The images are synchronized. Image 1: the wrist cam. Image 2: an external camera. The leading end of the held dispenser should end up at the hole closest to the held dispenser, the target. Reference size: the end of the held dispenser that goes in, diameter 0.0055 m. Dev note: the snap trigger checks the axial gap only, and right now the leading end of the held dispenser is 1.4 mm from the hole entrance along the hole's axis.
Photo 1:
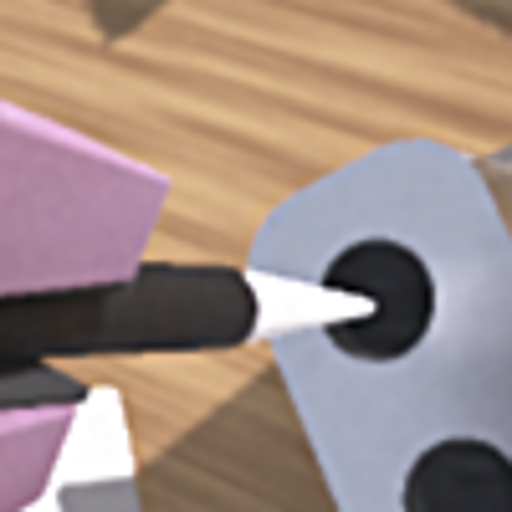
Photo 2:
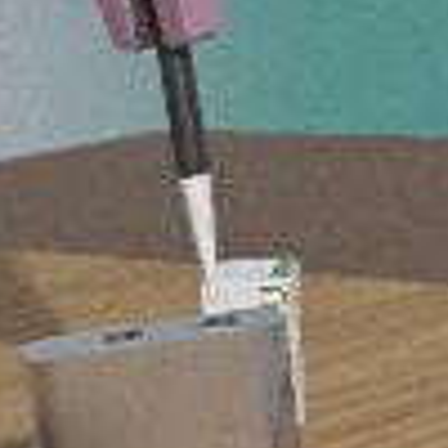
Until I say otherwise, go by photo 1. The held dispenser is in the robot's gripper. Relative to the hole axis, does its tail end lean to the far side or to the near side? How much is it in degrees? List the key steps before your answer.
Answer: Tip at (365, 307)
50 mm back along its center line: (50, 307)
If it were straight, that would be at (50, 280)
The difference has a component of 2.8 px to the near side
At about 13.83 px/mm, that's 2.8 / 13.83 = 0.2 mm
Its tail end leans asin(0.2 / 50) = 0° that way
Answer: 0°
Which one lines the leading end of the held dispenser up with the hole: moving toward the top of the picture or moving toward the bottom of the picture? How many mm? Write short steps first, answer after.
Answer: Tip at (365, 307), hole at (375, 300)
Gap along the axis ≈ 1.4 mm
Pushed straight in, it lands at (372, 308)
Its miss has a component of 7.8 px toward the bottom of the picture
Scale that way ≈ 11.72 px/mm
Offset = 7.8 / 11.72 = 0.7 mm
Answer: 0.7 mm up
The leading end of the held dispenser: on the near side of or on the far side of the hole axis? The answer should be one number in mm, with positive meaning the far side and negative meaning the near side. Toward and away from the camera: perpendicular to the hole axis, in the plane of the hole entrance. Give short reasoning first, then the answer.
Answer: Photo 1: tip at (365, 307), hole at (375, 300)
Photo 2: tip at (217, 313), hole at (220, 321)
Let g be the gap along the axis, d the offset away from photo 1's camera, and s the offset downward in photo 1
s ≈ 0.7 mm
In photo 1 it looks 0.8 mm out along the axis: 0.38 g + 0.93 d - 0.01 s = 0.8
In photo 2 it looks 1.5 mm out along the axis: 0.98 g + 0.16 d + 0.09 s = 1.5
Solving: g = 1.4 mm, d = 0.3 mm
Answer: 0.3
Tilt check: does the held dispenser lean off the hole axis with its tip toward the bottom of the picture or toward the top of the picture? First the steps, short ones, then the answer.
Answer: Tip at (365, 307)
50 mm back along its center line: (50, 307)
If it were straight, that would be at (50, 280)
The difference has a component of 27.1 px toward the bottom of the picture
At about 16.37 px/mm, that's 27.1 / 16.37 = 1.7 mm
Its tail end leans asin(1.7 / 50) = 2° that way, so its tip points toward the top of the picture
Answer: Up
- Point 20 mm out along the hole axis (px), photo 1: (275, 291)
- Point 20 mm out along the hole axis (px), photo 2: (206, 215)
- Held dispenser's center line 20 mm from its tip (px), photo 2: (199, 208)
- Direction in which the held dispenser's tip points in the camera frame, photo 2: [0.19, 0.95, 0.26]
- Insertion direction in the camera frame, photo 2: [0.16, 0.95, 0.28]
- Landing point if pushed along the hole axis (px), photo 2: (218, 321)
